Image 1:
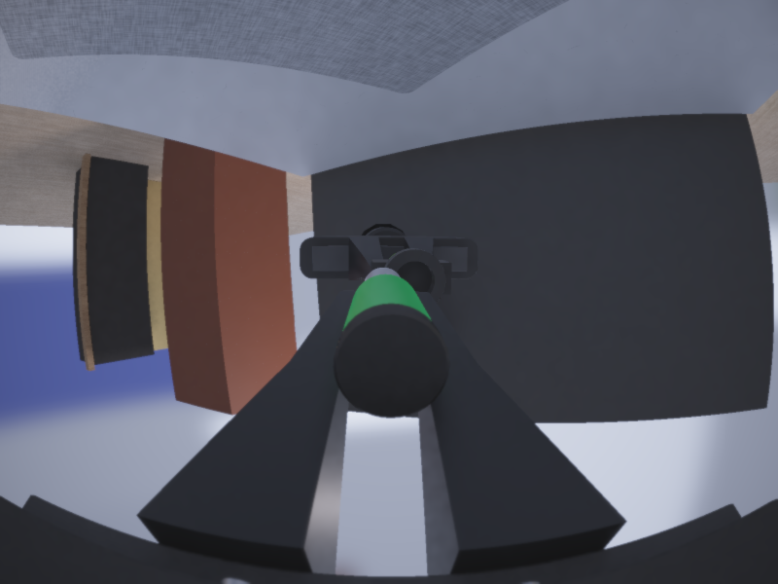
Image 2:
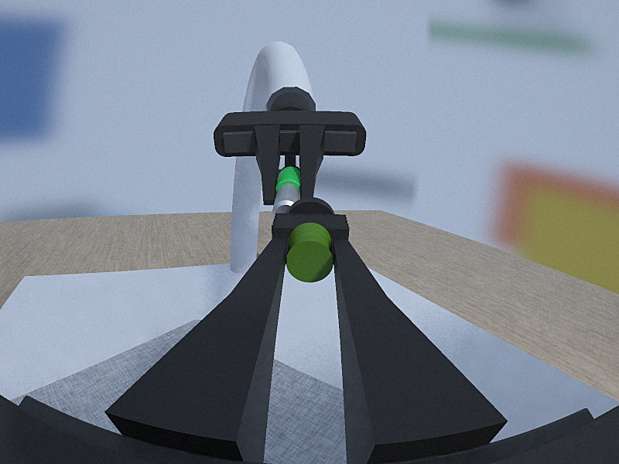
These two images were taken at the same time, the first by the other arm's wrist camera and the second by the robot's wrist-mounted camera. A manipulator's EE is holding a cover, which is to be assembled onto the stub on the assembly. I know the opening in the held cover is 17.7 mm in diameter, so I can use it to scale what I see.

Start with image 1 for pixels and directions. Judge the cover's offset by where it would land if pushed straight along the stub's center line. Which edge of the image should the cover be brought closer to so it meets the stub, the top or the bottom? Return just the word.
bottom
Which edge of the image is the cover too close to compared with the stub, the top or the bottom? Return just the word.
top
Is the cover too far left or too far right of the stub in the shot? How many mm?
Right, 13.9 mm
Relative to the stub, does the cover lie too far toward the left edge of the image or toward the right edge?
It lies too far toward the right edge.
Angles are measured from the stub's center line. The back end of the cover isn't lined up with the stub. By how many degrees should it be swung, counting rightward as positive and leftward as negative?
+2°
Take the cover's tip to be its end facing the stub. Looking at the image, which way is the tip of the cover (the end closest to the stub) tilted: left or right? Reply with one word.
right
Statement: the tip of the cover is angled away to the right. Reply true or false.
true
